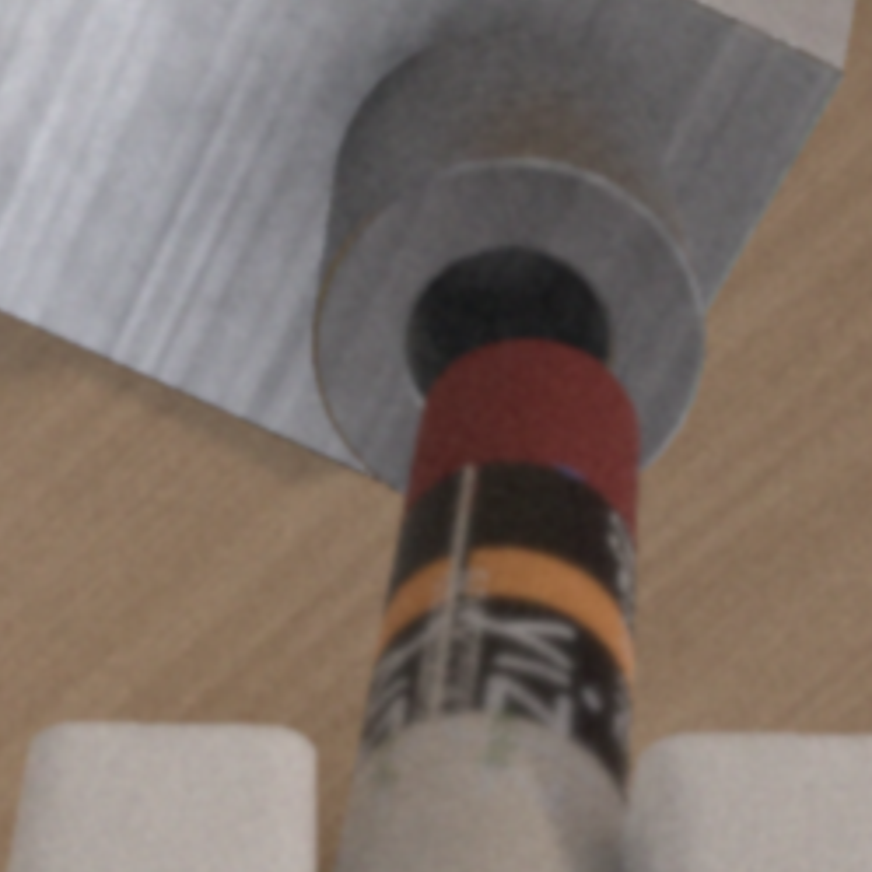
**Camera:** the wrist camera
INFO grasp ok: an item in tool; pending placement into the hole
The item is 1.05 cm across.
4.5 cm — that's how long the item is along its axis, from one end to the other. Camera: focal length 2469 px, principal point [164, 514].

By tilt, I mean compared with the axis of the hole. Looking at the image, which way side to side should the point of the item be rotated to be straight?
Left
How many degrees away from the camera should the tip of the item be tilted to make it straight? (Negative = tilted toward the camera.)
6°
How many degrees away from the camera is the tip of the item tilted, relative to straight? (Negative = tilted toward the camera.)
-6°
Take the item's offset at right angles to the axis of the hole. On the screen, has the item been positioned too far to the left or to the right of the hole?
It has been positioned too far to the right.
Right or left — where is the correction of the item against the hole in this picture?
Left
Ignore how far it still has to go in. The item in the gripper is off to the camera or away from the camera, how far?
To the camera, 5.3 mm.
